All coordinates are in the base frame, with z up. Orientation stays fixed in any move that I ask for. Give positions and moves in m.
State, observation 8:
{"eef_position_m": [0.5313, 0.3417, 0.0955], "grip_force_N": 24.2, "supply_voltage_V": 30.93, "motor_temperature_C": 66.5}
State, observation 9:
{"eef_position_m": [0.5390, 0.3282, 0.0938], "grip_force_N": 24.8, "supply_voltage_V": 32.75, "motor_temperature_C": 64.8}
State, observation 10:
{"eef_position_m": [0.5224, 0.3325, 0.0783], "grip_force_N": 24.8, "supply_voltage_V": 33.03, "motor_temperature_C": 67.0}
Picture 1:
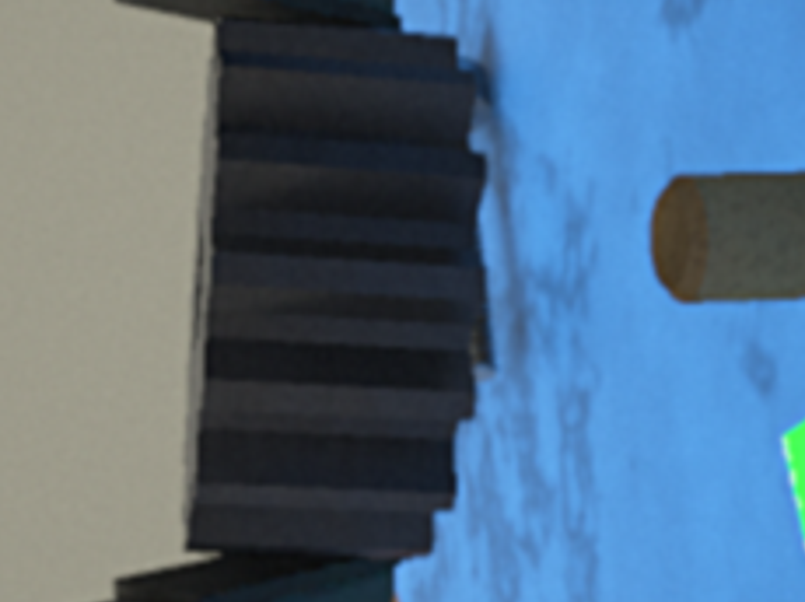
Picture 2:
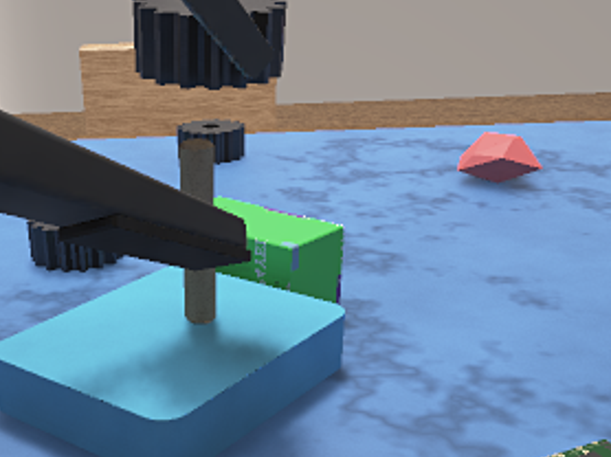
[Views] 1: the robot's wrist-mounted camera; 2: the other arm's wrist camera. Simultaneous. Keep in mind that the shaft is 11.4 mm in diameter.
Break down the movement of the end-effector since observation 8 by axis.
[-0.0089, -0.0092, -0.0172]
